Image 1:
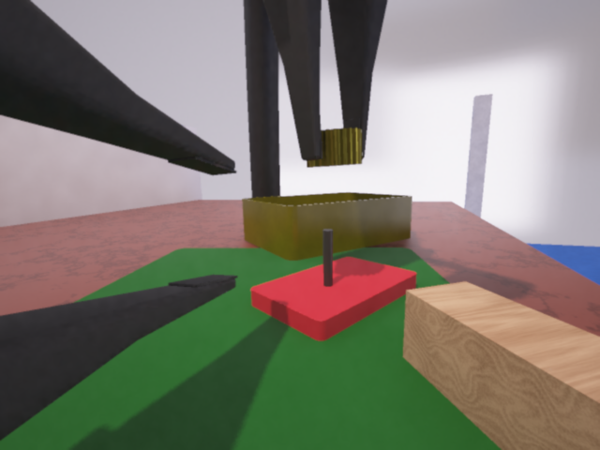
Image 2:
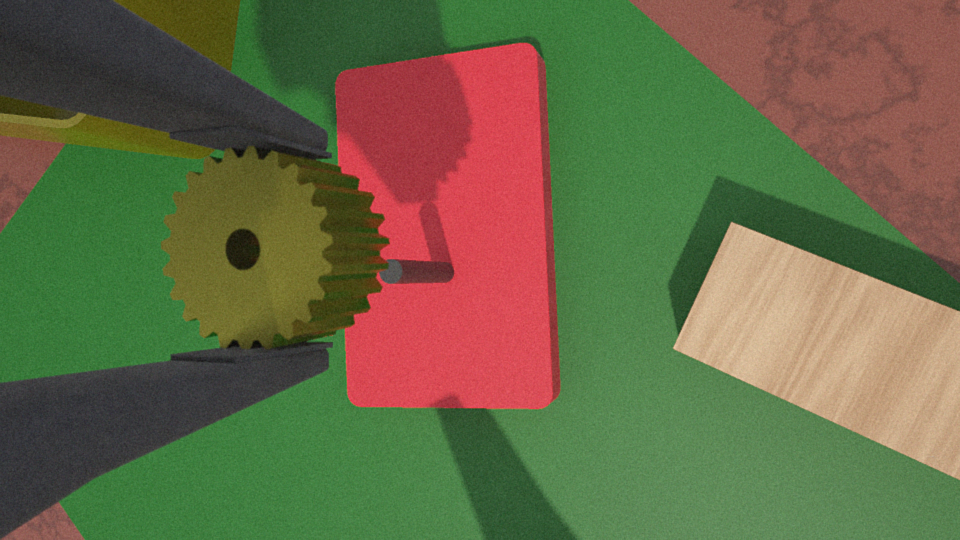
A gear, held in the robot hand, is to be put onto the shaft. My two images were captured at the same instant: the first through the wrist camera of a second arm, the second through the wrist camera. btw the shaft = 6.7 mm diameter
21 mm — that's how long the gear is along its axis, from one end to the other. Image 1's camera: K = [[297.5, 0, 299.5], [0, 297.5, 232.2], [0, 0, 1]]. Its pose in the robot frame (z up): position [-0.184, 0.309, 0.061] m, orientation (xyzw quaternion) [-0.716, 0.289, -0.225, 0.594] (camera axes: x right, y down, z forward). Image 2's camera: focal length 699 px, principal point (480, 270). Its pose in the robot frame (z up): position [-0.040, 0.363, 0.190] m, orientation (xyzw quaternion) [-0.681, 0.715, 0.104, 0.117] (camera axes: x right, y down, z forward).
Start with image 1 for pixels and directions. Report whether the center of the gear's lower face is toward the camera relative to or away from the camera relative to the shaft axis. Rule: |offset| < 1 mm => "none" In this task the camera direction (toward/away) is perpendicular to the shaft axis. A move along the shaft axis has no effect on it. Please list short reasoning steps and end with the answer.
Image 1: leading end at (334, 166), shaft at (327, 230)
Image 2: leading end at (310, 249), shaft at (390, 271)
Let g be the gap along the axis, d the offset away from image 1's camera, and s the offset to the right in image 1
s ≈ 4.3 mm
In image 1 it looks 41.9 mm out along the axis: 0.98 g + 0.19 d = 41.9
In image 2 it looks -4.1 mm across the axis (down is positive): -0.71 d - 0.71 s = -4.1
Solving: g = 42.5 mm, d = 1.5 mm
So: away
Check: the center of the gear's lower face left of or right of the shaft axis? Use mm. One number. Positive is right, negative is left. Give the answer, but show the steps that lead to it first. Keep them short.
Leading end at (334, 166), shaft at (327, 230)
Gap along the axis ≈ 42.4 mm
Pushed straight on, it lands at (334, 229)
Its miss has a component of 6.4 px right
Scale that way ≈ 1.48 px/mm
Offset = 6.4 / 1.48 = 4.3 mm
So: 4.3
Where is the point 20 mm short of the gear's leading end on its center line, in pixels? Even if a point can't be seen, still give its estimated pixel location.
(333, 134)
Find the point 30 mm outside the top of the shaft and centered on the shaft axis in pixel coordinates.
(327, 185)
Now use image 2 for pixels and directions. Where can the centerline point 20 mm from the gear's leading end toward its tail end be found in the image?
(246, 249)
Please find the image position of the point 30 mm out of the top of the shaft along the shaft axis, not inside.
(331, 270)
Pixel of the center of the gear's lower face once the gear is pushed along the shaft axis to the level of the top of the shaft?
(397, 255)
